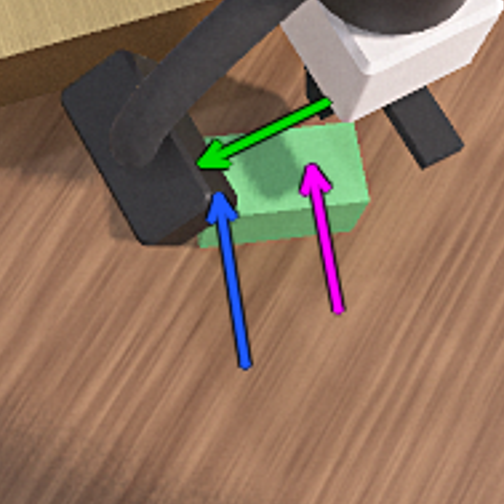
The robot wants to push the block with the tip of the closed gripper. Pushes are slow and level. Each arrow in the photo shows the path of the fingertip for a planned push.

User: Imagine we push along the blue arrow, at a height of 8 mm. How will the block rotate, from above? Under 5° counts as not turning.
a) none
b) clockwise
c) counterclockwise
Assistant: b
